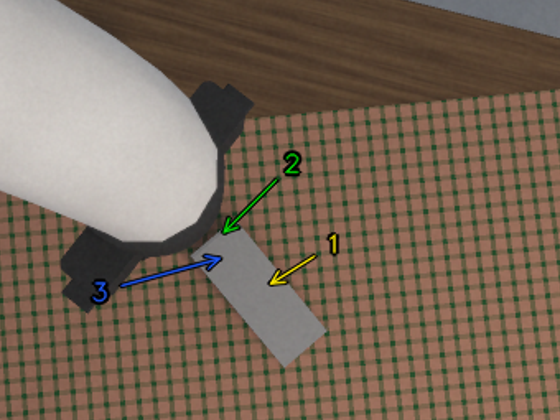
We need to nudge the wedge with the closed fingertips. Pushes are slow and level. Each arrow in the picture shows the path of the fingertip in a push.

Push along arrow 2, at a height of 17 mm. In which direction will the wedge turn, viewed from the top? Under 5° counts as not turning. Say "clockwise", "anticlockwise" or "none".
anticlockwise
